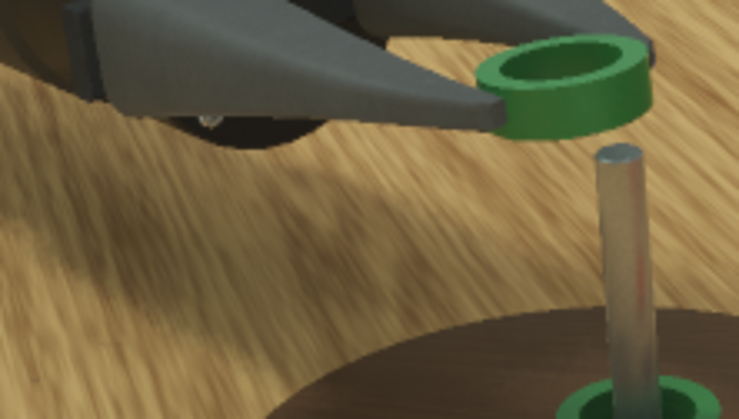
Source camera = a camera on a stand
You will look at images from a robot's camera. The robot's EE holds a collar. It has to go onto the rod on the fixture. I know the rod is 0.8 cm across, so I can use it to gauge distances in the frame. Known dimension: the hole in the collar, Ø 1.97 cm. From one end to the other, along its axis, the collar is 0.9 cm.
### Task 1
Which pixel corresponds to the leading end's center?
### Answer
[568, 112]
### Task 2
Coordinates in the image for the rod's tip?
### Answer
[618, 151]
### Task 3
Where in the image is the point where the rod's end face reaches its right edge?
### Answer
[640, 149]
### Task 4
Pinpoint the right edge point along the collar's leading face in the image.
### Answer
[654, 101]
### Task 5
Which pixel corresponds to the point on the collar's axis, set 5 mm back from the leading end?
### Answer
[563, 82]
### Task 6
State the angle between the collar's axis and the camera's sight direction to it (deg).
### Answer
72°
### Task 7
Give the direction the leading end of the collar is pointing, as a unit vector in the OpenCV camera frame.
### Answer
[0.14, 0.92, 0.37]
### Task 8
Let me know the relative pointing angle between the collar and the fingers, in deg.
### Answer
86°
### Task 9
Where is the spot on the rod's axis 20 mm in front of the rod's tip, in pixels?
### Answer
[609, 31]
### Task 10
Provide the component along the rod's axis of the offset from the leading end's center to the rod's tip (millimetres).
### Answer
6 mm
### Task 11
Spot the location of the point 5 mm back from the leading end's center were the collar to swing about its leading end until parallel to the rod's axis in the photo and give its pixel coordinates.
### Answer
[565, 83]
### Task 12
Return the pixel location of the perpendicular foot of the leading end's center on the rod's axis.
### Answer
[616, 116]
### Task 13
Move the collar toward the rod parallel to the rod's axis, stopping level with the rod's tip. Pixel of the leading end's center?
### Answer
[571, 147]
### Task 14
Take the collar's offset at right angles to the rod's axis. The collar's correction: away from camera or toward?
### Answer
Toward the camera.
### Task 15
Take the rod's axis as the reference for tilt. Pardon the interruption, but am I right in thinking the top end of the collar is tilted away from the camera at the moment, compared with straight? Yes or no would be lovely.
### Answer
Yes
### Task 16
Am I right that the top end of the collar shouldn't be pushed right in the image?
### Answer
No
